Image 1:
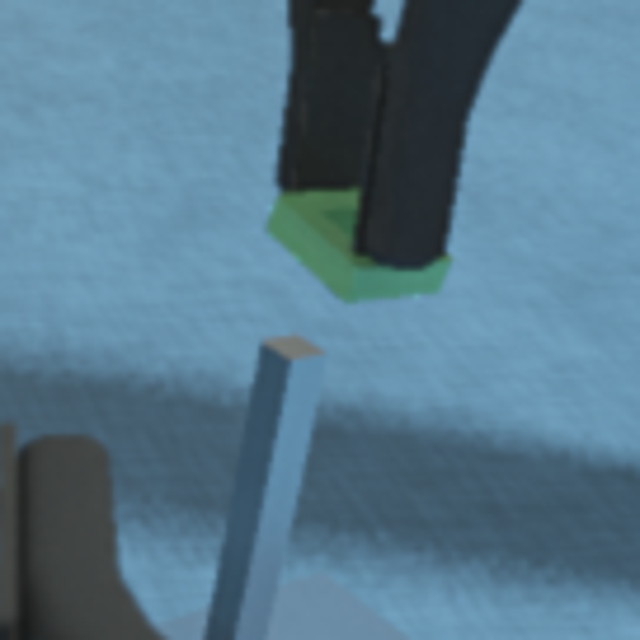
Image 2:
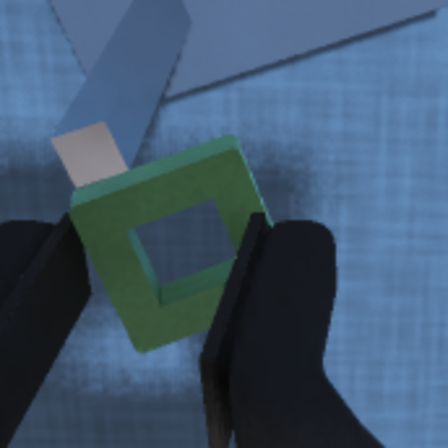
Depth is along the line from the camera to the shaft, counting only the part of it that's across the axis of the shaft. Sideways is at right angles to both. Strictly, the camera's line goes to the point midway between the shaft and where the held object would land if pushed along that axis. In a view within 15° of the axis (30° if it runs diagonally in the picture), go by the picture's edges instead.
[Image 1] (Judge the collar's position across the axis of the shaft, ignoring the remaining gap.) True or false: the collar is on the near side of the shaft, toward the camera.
True
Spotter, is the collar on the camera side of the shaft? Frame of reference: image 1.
Yes
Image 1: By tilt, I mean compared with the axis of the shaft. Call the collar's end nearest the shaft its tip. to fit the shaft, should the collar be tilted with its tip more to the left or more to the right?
right
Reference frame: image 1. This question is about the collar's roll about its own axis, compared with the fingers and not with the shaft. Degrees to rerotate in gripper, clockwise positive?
+17.0°
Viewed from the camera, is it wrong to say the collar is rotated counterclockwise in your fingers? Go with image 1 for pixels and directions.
No
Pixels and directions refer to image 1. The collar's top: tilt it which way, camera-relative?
Away from the camera.
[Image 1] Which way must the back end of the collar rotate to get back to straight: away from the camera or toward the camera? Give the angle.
Away from the camera, 5.8°
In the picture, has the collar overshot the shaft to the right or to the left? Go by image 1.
It has overshot to the right.
